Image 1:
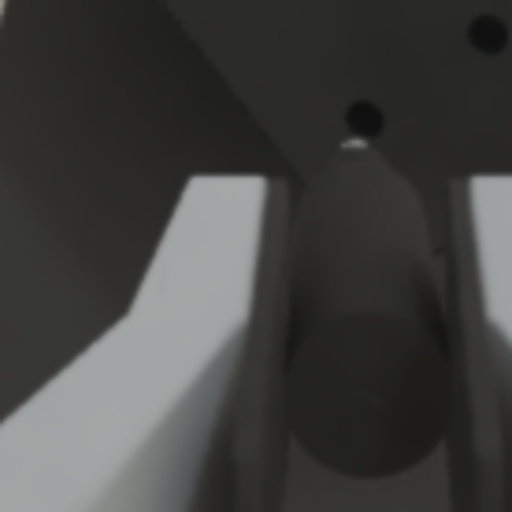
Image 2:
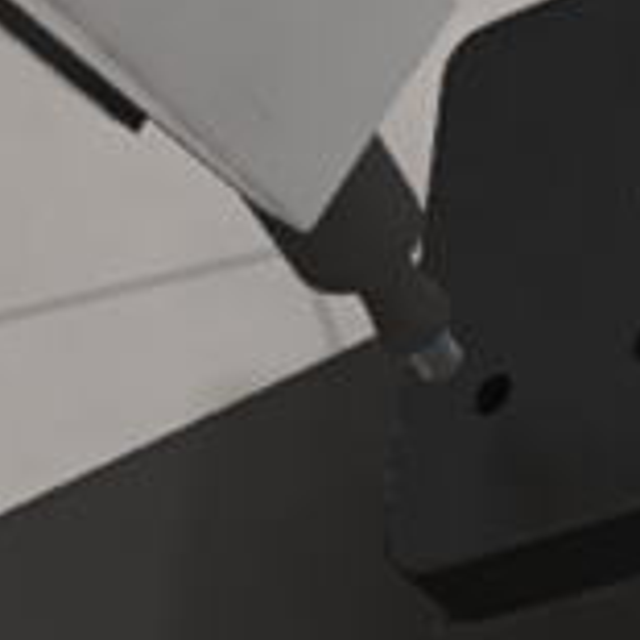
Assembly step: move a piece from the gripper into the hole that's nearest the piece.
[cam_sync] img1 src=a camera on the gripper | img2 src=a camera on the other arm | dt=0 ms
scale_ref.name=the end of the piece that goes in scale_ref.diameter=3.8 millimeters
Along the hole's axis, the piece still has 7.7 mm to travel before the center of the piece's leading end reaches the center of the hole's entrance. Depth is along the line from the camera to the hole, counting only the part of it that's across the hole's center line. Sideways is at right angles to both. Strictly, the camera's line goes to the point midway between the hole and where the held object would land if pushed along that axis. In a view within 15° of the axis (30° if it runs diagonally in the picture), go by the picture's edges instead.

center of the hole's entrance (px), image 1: (364, 119)
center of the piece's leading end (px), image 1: (355, 157)
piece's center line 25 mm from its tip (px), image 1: (360, 242)
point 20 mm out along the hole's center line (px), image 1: (312, 196)
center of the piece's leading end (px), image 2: (441, 362)
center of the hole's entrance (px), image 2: (491, 394)
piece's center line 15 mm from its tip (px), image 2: (380, 271)
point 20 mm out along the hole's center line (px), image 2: (357, 274)
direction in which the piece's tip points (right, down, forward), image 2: [0.34, 0.48, 0.81]
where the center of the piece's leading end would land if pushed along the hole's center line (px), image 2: (491, 407)
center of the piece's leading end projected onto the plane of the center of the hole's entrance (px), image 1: (373, 130)

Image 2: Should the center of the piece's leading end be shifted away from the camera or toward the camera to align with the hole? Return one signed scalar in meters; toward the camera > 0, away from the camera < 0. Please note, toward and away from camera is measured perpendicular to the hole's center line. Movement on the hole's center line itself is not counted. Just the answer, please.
-0.0012

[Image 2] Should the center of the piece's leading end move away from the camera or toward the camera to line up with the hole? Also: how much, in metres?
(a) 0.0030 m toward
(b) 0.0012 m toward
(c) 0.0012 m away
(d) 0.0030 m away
c

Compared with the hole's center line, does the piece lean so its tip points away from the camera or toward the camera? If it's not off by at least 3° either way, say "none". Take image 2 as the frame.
away

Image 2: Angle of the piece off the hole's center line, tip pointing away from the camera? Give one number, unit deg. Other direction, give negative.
15

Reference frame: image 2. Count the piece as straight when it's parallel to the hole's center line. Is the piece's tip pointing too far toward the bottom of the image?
Yes

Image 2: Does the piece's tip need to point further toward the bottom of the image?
No

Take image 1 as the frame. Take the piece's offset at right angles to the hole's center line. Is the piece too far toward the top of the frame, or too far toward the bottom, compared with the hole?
Too far toward the bottom

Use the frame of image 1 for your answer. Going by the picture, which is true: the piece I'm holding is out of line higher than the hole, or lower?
lower

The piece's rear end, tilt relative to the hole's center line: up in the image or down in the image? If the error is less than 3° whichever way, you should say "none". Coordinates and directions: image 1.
up
